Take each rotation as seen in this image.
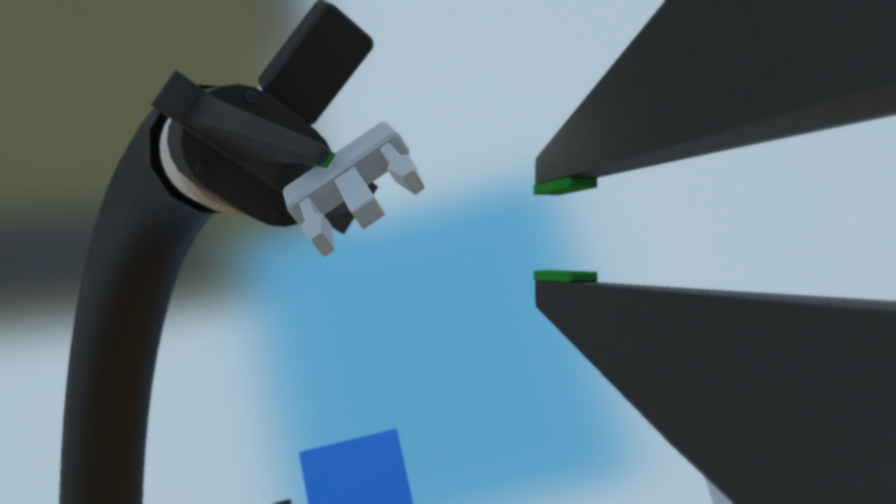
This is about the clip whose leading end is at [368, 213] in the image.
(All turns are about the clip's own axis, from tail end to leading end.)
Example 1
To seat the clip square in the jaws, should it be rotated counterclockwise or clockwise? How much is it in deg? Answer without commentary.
17.7° counterclockwise
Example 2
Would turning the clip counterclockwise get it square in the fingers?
Yes
